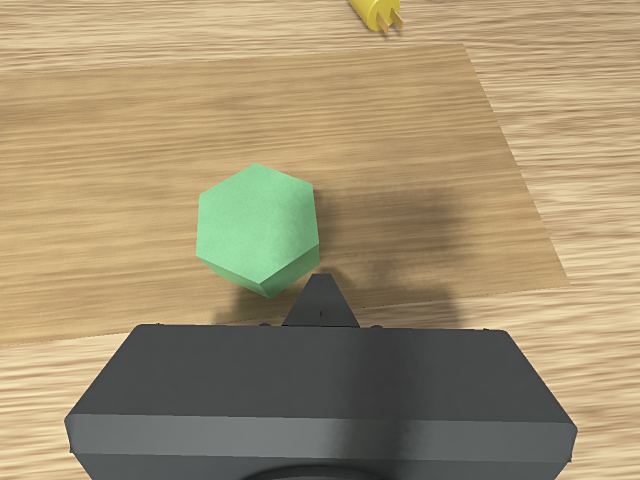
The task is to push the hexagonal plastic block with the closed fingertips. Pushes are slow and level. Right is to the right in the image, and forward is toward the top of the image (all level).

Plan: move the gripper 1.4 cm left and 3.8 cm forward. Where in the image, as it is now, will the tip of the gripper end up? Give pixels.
(295, 217)

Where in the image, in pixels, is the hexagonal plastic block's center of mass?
(262, 231)

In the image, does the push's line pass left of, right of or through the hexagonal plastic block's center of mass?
Right of it

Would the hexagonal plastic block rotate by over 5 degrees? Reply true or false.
true

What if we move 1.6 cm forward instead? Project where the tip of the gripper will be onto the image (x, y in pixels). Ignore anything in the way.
(321, 254)
